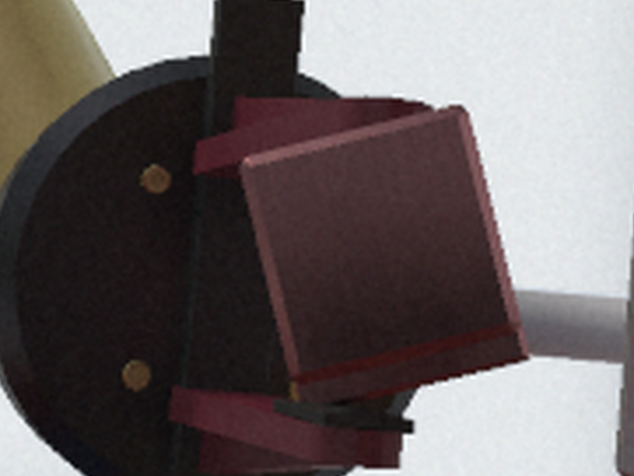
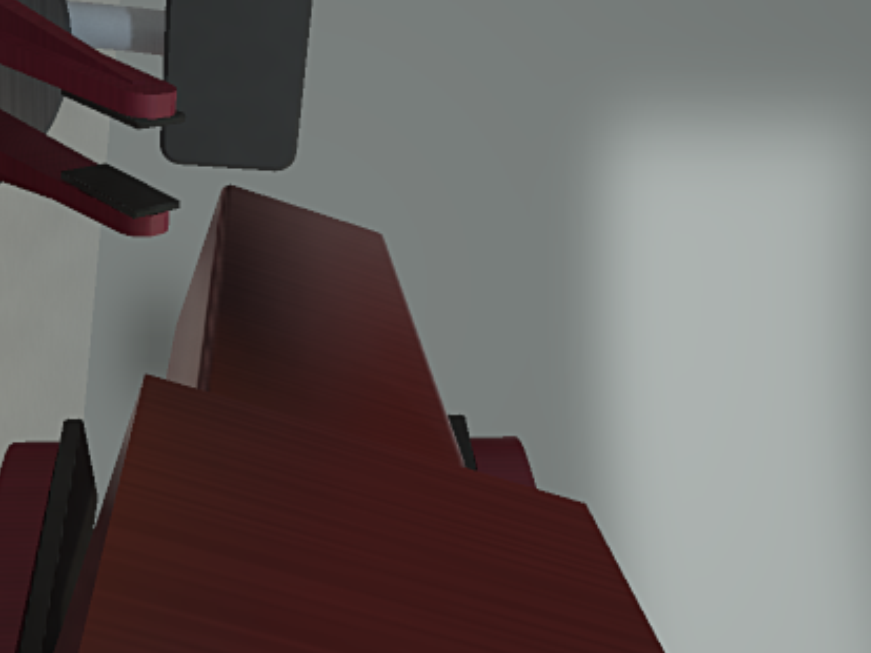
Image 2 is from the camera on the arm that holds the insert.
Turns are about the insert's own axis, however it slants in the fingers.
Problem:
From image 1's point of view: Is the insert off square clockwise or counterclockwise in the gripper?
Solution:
Counterclockwise
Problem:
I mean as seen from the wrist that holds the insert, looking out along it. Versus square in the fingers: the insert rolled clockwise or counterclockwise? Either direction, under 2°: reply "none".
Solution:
Clockwise
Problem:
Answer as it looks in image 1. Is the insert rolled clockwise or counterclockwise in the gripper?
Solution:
Counterclockwise
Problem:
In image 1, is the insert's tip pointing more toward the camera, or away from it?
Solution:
Toward
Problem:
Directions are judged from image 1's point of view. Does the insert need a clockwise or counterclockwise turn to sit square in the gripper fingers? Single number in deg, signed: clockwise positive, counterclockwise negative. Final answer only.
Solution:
19.2
